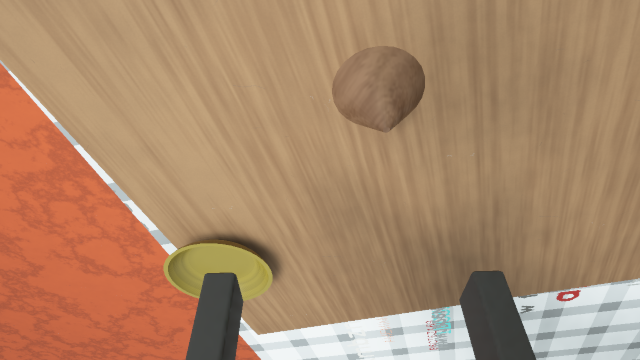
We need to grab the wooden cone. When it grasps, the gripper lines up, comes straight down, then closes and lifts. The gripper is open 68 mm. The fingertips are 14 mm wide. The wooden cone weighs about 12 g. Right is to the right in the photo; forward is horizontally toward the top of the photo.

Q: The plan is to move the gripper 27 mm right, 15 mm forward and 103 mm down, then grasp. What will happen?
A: It slips out of the fingers as they lift.

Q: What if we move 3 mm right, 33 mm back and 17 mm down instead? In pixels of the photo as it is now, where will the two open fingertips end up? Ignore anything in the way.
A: (266, 292) and (440, 291)

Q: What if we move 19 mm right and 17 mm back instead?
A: (303, 314) and (508, 312)
